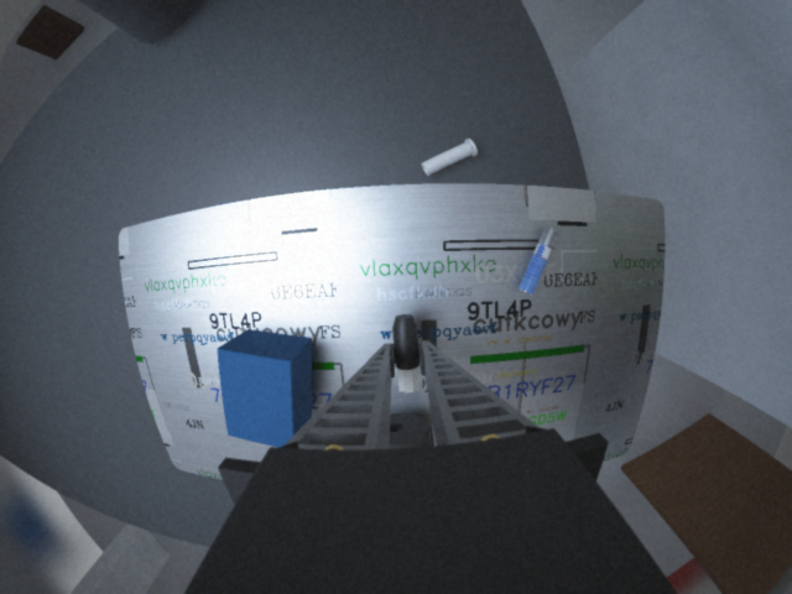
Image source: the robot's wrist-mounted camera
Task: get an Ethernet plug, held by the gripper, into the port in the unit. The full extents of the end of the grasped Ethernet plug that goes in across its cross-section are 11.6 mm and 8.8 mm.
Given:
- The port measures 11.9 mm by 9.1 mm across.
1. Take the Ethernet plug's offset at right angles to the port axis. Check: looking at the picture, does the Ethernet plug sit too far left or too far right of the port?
Too far right
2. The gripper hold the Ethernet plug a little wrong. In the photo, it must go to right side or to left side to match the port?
Left side
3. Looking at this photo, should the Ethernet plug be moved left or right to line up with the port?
It should be moved left.
